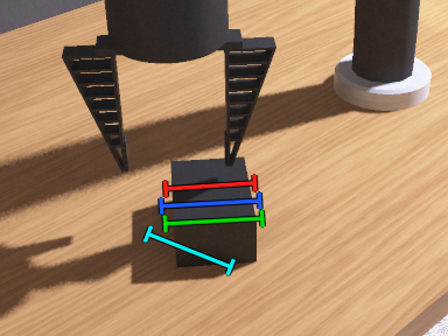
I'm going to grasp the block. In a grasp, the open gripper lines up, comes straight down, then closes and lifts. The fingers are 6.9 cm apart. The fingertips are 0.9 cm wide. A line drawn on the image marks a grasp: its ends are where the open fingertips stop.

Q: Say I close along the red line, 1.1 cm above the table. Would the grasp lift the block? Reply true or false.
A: true
